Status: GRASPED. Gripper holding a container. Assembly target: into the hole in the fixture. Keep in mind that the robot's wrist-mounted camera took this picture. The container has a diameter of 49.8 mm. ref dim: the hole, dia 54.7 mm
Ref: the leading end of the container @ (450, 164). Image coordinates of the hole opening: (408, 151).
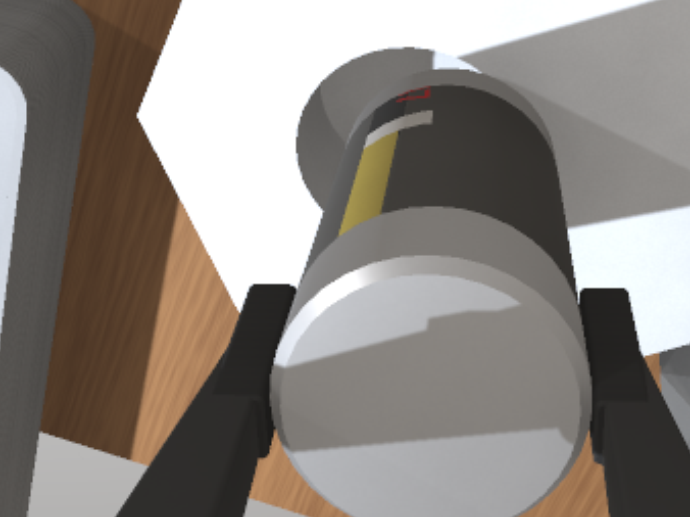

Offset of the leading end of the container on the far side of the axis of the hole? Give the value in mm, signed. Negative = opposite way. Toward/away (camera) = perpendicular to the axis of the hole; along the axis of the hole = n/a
0.3
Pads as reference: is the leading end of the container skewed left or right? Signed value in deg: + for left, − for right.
0.1
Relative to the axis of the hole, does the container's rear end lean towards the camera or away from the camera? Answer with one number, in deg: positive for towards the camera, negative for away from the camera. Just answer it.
5.3
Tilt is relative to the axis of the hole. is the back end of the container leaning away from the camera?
no
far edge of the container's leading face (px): (439, 251)
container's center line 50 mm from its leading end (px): (440, 276)
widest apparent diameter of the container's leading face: 192 px
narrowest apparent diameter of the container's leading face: 177 px
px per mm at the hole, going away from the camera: 3.7
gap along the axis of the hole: 3.4 mm
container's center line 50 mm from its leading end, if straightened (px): (440, 298)
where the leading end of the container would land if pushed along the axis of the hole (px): (450, 157)
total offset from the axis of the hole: 10.2 mm
